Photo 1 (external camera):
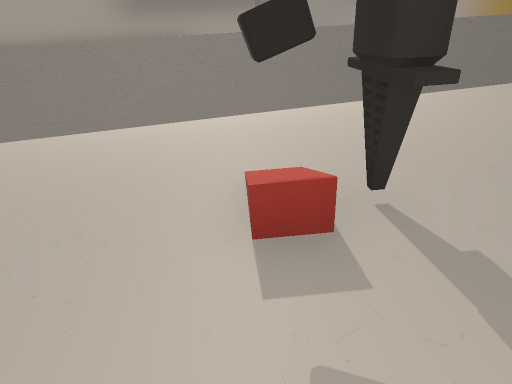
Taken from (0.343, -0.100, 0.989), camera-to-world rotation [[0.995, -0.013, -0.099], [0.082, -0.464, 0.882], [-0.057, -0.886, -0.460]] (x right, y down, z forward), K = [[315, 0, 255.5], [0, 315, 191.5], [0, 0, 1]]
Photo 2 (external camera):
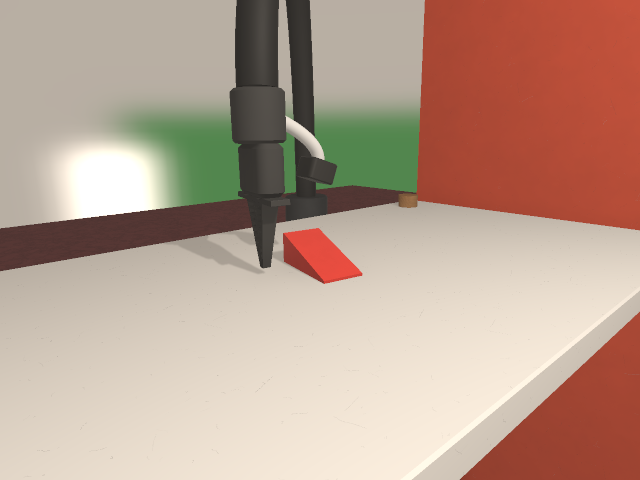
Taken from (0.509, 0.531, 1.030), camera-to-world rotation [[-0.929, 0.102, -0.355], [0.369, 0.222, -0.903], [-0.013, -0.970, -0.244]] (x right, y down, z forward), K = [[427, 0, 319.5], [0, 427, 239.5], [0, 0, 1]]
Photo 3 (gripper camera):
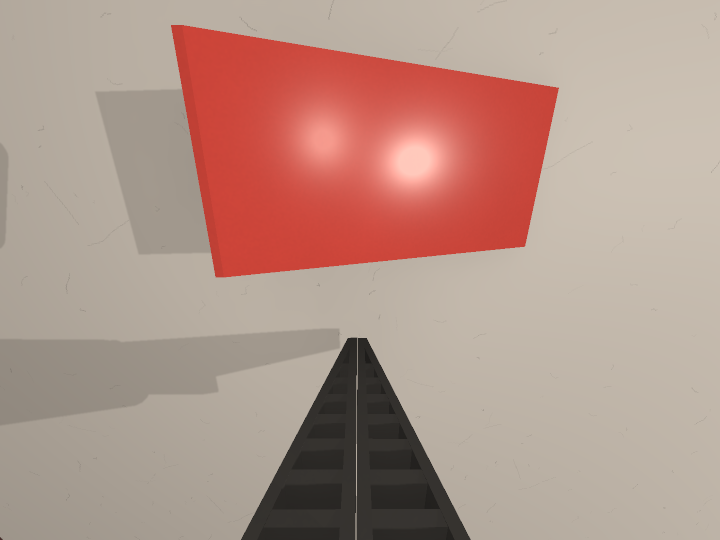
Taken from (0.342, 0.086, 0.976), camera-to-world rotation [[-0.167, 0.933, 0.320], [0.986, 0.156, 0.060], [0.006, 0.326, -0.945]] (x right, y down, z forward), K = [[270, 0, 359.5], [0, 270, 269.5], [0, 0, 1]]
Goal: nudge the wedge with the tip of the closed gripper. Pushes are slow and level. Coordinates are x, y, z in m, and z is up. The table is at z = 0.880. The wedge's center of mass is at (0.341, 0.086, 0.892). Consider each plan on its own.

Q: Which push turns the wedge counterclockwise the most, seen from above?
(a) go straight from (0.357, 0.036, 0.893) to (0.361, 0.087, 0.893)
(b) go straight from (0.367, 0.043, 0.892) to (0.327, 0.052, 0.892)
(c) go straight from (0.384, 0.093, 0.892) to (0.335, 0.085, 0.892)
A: (a)

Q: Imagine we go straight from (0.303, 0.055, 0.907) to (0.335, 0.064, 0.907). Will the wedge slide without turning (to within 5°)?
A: No

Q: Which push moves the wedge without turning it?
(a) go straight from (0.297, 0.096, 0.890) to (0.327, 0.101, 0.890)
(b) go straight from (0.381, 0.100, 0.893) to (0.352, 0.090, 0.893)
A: (b)

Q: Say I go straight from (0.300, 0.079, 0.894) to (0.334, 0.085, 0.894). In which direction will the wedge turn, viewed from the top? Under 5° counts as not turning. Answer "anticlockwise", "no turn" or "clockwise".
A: no turn

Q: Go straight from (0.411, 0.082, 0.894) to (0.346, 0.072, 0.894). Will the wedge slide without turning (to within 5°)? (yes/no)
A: no

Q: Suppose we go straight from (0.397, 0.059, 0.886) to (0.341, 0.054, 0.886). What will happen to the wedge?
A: It slides, and turns clockwise by about 30° (seen from above).

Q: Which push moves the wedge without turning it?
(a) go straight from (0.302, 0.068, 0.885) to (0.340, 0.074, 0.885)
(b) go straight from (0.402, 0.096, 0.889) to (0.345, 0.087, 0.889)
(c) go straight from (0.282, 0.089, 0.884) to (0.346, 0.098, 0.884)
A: (b)
